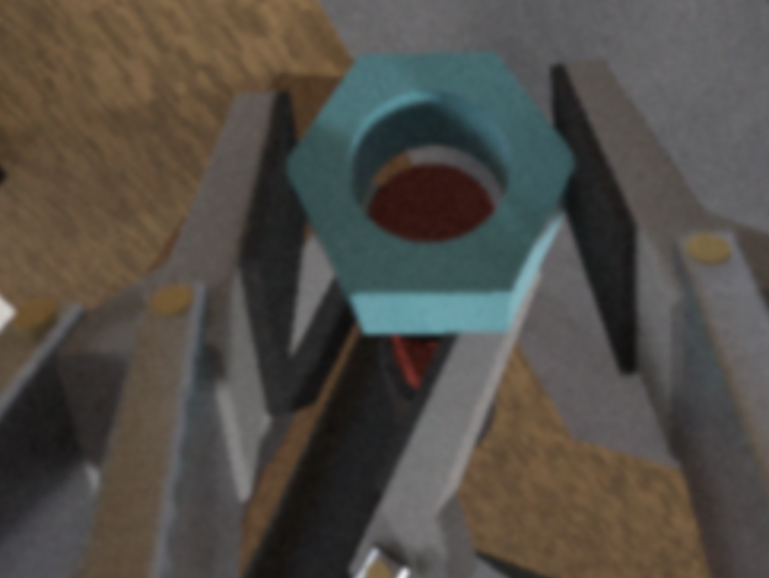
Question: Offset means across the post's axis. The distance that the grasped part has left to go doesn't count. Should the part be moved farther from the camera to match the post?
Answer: Yes
